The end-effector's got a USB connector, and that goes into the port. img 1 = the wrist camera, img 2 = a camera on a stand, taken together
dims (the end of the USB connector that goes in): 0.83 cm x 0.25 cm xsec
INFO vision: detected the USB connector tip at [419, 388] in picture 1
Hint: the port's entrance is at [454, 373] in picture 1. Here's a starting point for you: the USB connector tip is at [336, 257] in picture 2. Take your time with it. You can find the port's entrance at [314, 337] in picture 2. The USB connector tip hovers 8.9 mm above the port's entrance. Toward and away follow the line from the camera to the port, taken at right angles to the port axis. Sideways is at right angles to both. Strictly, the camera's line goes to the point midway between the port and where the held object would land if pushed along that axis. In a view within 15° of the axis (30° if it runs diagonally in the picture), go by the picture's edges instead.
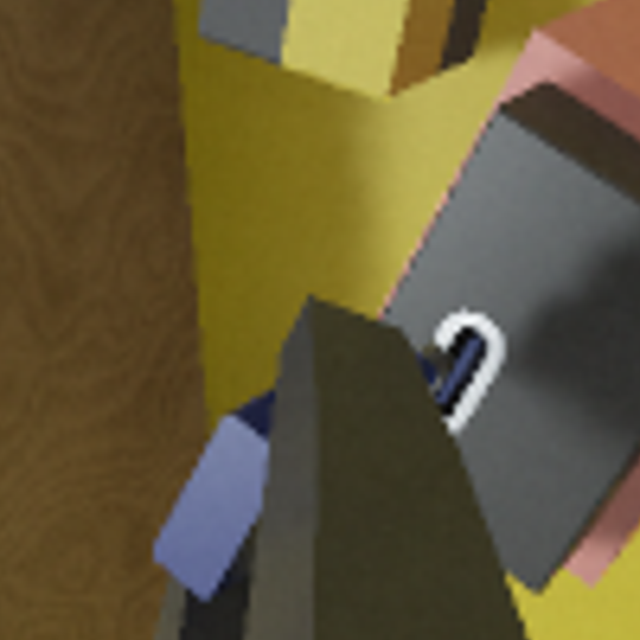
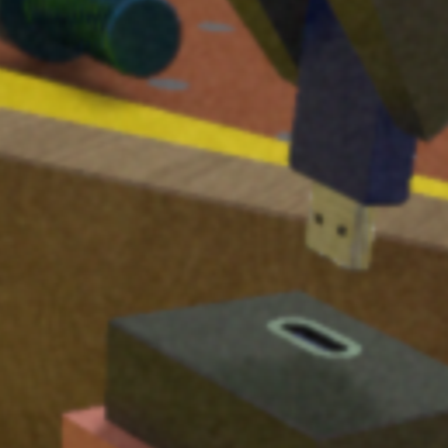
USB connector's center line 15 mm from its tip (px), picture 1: [317, 448]
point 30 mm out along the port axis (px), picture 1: [270, 522]
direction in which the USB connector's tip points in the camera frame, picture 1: [0.51, -0.26, 0.82]
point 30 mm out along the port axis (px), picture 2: [336, 30]
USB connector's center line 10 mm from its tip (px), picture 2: [351, 155]
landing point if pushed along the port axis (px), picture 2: [329, 345]
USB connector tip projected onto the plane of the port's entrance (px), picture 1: [467, 350]
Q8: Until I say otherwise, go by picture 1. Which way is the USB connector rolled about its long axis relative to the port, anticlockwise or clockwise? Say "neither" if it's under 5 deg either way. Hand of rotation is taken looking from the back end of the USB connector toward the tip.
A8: neither
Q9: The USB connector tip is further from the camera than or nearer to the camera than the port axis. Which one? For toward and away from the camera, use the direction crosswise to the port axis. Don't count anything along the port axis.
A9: nearer
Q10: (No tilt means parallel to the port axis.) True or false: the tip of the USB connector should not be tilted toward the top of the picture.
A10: False
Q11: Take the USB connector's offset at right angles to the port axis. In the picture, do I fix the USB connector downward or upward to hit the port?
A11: Fix it downward in the picture.
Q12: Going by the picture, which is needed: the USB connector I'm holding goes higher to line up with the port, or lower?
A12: lower
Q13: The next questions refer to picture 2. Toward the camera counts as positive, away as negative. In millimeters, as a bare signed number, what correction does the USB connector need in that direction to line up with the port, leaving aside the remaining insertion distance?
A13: -1.8
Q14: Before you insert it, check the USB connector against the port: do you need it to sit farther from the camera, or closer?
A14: Farther
